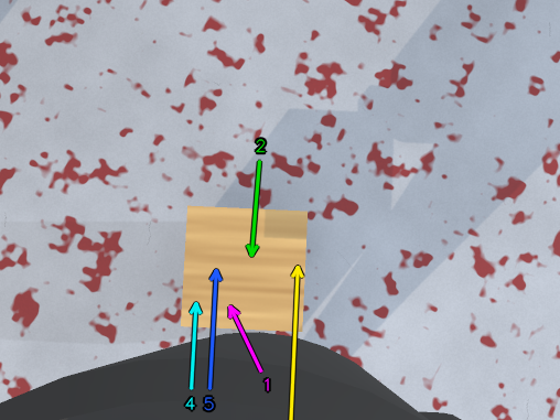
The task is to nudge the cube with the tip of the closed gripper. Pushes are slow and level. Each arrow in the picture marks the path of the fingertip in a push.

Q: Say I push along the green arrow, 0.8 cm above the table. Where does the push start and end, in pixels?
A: From [259, 161] to [251, 255]

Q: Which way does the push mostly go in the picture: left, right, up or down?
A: down

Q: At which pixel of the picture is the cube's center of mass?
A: [248, 272]

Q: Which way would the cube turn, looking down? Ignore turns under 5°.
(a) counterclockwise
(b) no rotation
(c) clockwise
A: b
